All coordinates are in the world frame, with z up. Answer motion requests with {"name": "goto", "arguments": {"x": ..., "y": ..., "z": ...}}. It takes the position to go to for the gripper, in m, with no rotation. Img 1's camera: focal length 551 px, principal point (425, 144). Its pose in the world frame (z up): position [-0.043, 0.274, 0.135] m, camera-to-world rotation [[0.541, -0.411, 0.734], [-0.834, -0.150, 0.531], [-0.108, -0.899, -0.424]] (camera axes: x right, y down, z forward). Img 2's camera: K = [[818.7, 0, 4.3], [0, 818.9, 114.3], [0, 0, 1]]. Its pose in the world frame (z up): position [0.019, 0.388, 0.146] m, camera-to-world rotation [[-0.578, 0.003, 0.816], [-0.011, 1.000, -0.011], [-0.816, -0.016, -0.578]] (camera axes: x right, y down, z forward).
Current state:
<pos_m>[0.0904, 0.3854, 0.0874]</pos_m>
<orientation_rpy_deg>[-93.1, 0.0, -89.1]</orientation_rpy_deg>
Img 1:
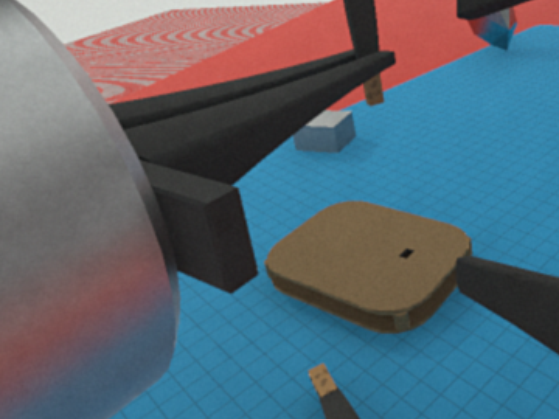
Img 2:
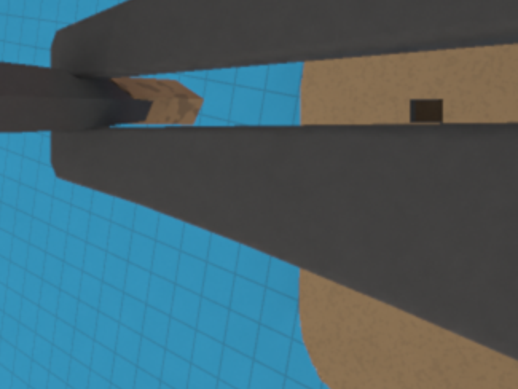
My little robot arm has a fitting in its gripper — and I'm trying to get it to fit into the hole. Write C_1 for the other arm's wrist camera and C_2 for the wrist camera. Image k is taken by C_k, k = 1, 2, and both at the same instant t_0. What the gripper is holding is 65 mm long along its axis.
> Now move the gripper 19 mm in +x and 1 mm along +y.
{"name": "goto", "arguments": {"x": 0.1094, "y": 0.3864, "z": 0.0874}}
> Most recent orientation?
[-93.1, 0.0, -89.1]
